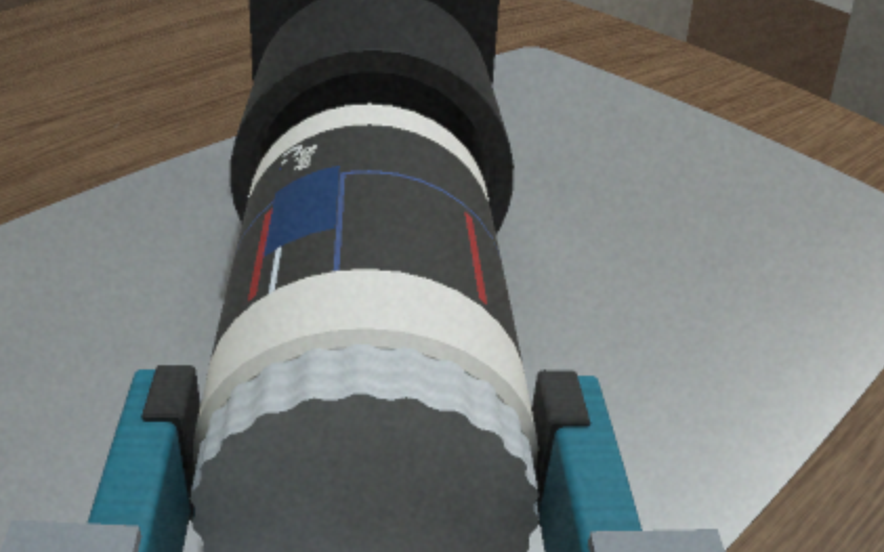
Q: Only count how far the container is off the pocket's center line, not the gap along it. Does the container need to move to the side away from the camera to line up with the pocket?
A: Yes
